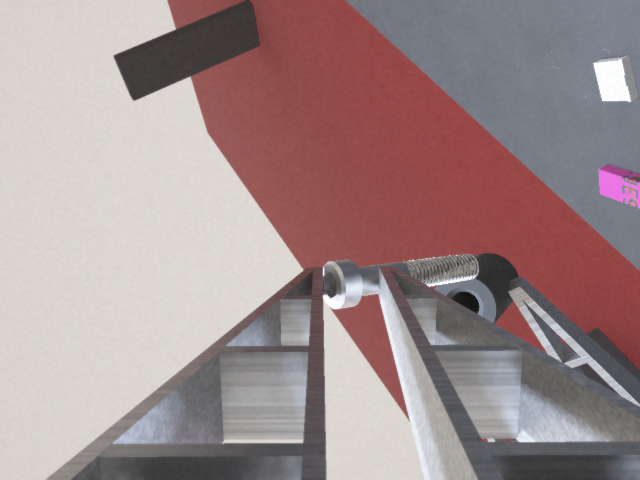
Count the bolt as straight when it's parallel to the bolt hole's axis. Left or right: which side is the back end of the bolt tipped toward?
Left
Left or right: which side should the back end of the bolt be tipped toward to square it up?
Right
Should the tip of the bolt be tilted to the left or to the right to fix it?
The tip should be tilted to the left.
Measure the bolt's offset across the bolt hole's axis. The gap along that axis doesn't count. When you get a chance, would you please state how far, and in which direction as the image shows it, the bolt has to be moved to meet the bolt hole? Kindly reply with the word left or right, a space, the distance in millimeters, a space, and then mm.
left 1.9 mm
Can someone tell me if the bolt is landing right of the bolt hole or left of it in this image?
It's landing right of it.
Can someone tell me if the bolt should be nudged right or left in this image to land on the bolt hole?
It should be nudged left.
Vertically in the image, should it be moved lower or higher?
Lower
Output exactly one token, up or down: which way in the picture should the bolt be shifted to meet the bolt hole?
down
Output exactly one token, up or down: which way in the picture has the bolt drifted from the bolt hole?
up
